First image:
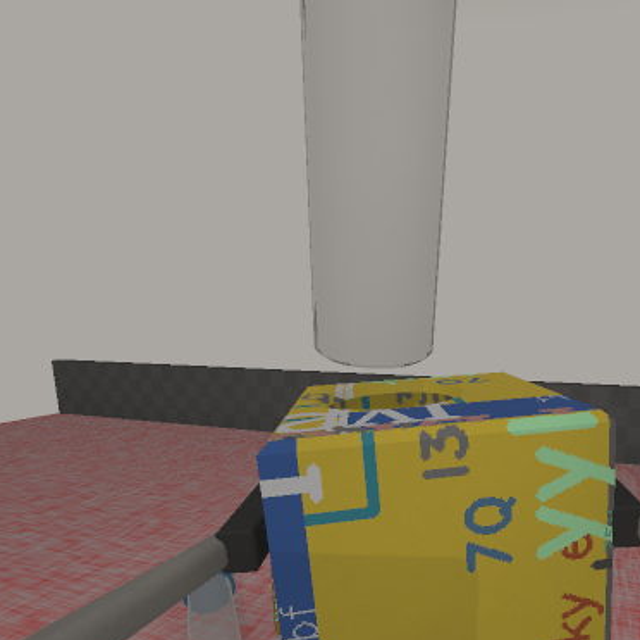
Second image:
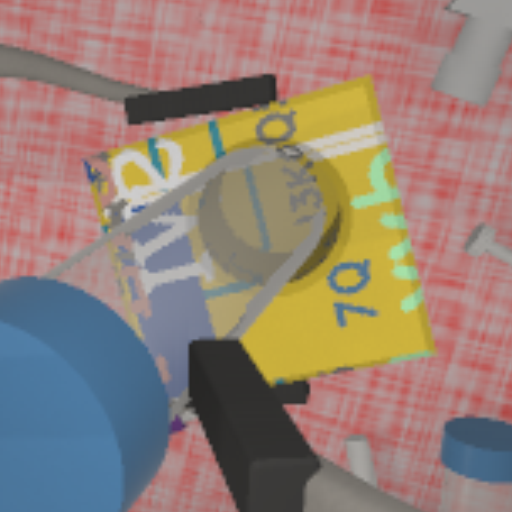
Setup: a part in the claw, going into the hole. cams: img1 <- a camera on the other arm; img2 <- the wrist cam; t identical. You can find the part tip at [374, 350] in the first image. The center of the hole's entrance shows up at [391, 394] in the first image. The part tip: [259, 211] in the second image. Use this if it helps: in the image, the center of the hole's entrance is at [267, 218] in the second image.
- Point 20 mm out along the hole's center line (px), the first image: [384, 302]
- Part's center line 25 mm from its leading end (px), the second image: [215, 250]
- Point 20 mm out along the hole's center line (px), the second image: [259, 233]
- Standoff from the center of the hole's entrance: 10 mm
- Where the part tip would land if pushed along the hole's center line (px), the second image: [263, 204]
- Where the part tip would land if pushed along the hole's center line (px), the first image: [378, 395]
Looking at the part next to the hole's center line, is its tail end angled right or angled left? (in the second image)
Left
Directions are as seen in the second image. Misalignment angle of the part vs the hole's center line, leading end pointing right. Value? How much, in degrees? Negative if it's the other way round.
+12
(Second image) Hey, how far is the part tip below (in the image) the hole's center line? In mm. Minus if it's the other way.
-3
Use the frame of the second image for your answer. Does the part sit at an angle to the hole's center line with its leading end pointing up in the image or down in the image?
Up
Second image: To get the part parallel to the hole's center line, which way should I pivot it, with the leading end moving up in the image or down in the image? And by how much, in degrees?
Down, 9°
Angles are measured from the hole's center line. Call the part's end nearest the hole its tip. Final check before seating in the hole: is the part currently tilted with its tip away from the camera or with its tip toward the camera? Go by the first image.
It is tilted with its tip 14° away from the camera.
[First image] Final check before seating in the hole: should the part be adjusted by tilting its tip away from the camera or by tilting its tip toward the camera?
It should be adjusted by tilting its tip 14° toward the camera.
